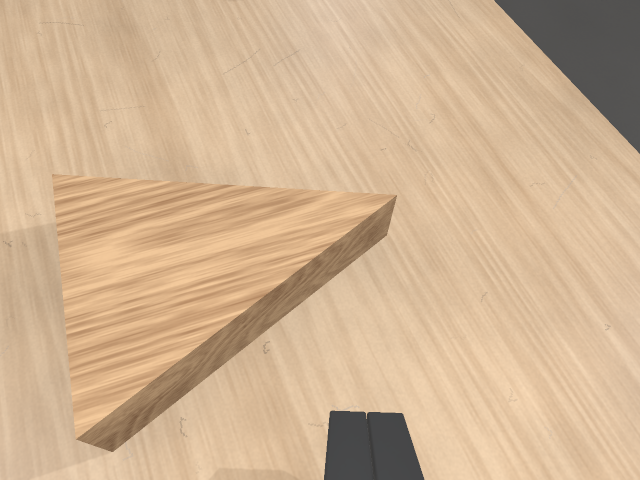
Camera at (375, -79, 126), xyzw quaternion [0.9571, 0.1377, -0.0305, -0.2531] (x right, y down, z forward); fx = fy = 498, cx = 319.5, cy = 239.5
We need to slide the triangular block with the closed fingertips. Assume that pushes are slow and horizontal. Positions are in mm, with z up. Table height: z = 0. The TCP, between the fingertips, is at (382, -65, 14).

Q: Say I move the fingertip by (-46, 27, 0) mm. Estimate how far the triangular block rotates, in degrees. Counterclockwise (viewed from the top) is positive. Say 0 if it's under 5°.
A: 0

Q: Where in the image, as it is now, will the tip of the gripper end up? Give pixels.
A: (205, 284)
